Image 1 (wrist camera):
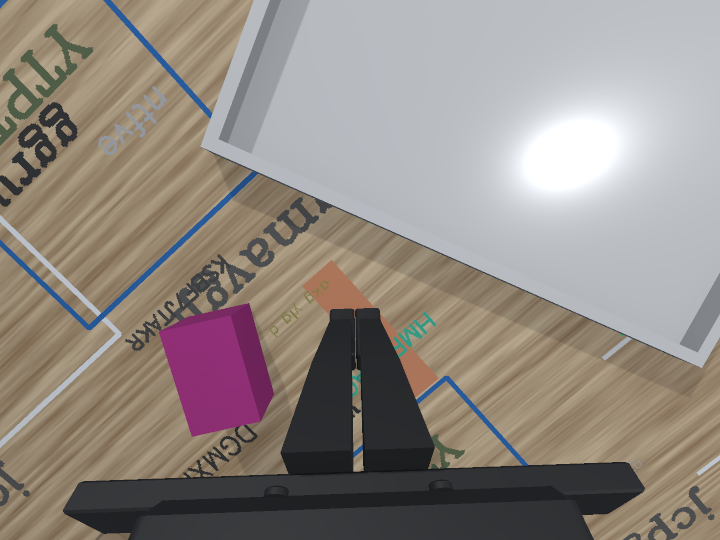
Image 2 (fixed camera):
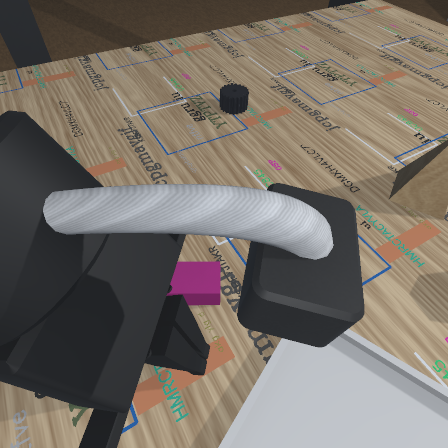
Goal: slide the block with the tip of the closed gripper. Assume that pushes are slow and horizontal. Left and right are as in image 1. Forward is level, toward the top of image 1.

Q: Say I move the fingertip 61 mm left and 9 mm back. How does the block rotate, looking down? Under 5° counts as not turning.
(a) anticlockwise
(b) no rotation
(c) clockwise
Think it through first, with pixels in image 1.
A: The push goes from [354, 316] to [196, 339].
In image 1, it goes mostly left.
The center of mass is at [222, 365].
The push's line passes above the center of mass.
Pushing left, above the center of mass, turns it counterclockwise.
Answer: a
